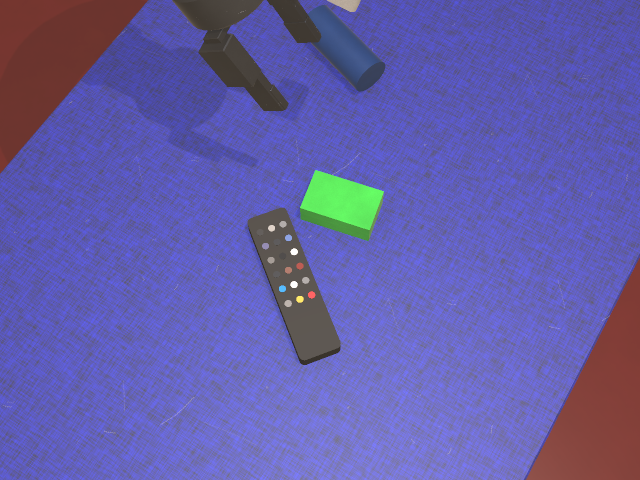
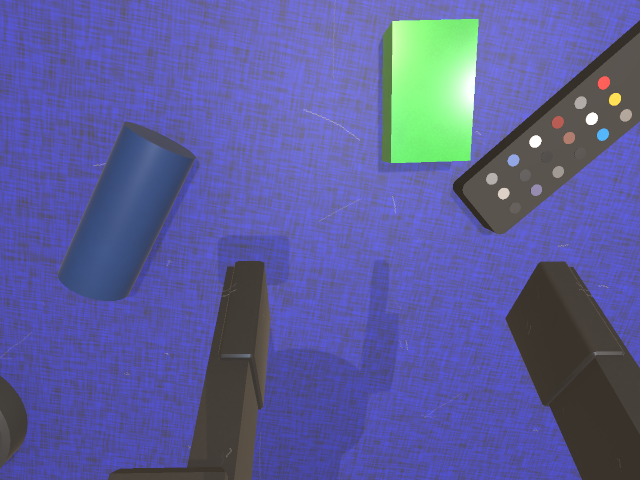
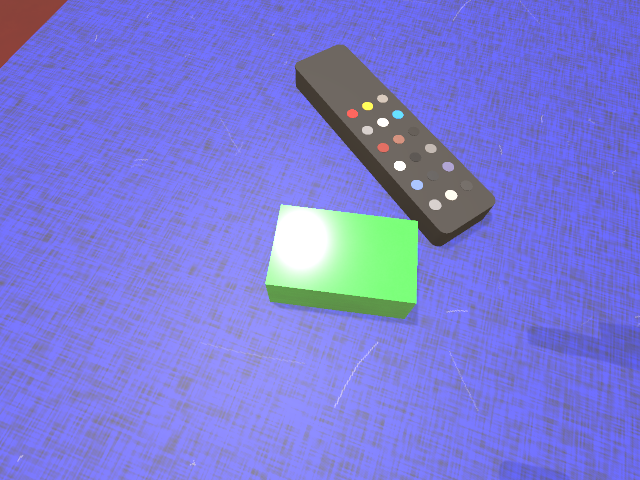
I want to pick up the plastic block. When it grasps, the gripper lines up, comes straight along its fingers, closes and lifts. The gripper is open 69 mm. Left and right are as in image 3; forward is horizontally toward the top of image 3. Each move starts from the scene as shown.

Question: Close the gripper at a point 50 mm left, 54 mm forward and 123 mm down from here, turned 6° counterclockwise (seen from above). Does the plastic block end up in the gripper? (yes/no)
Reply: yes

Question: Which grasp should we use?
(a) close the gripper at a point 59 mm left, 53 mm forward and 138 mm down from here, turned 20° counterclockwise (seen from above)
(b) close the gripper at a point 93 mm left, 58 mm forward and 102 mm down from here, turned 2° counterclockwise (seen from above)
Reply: (a)

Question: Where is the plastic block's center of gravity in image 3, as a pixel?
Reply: (342, 262)

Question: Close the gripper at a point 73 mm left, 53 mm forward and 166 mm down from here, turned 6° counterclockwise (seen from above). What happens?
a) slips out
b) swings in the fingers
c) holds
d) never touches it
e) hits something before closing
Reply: e

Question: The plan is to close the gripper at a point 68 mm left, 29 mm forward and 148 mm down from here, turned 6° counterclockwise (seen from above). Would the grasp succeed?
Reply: No.

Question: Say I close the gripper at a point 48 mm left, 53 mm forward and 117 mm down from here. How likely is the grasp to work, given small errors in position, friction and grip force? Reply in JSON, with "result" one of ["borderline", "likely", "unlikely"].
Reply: {"result": "borderline"}

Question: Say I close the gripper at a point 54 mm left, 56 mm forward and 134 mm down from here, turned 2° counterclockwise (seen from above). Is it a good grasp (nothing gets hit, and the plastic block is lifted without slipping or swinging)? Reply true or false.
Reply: true

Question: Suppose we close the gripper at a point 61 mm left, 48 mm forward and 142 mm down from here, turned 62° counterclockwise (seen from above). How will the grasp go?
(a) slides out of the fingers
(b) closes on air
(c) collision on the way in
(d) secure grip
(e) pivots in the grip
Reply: c
